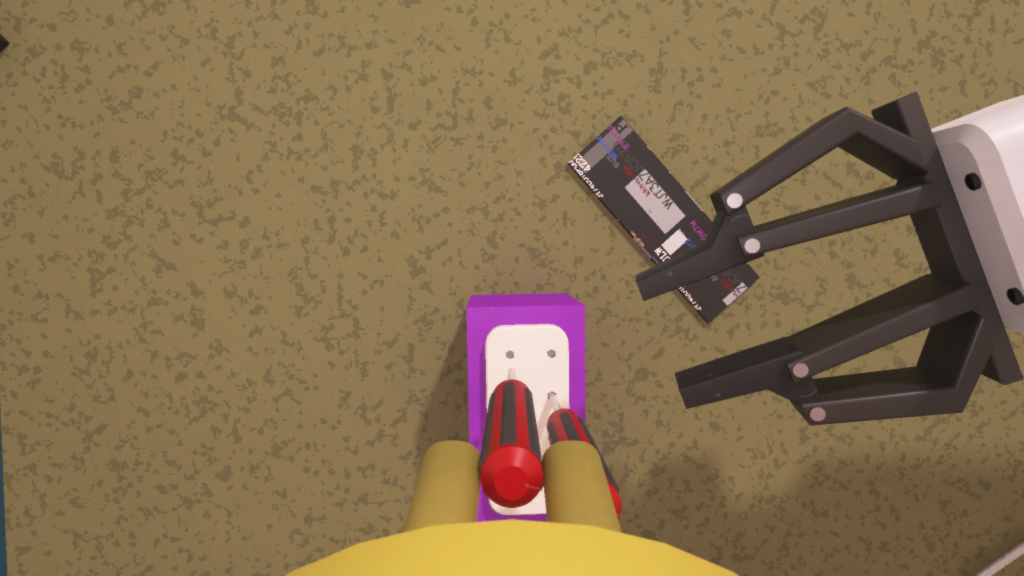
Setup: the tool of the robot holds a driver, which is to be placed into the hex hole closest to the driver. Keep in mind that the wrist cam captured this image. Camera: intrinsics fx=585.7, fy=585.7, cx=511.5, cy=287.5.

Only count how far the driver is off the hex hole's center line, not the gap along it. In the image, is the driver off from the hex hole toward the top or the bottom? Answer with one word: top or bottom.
bottom
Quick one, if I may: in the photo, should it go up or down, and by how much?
Up, 2 mm
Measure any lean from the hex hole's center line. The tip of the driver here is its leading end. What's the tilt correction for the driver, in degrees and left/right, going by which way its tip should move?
2° left
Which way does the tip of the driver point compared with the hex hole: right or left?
Right
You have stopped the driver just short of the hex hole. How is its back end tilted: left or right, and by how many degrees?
Left, 2°
